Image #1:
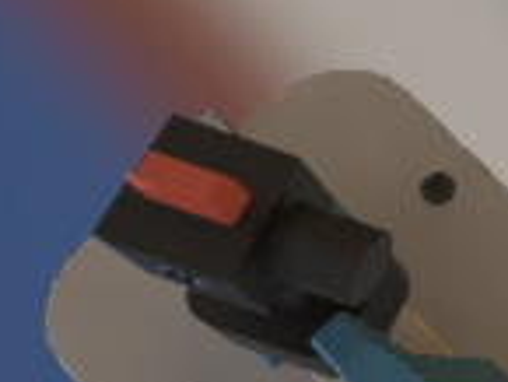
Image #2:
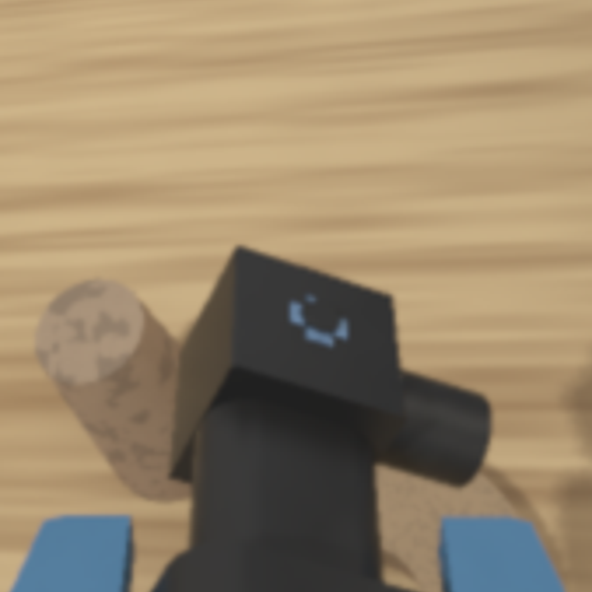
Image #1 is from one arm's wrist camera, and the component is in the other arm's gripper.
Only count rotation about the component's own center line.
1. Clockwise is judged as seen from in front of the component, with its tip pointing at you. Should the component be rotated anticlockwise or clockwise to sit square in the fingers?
Clockwise
